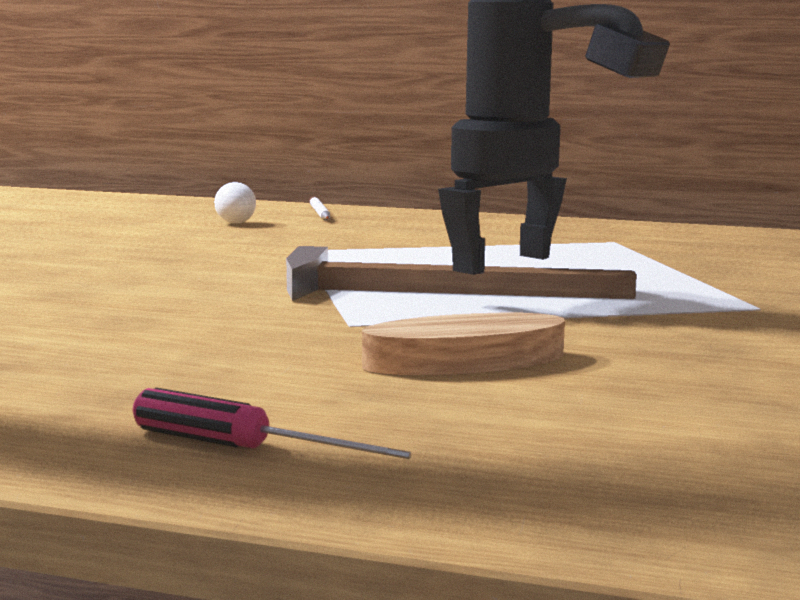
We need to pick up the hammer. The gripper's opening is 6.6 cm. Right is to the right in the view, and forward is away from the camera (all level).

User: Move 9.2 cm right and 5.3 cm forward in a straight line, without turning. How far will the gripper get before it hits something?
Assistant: All the way
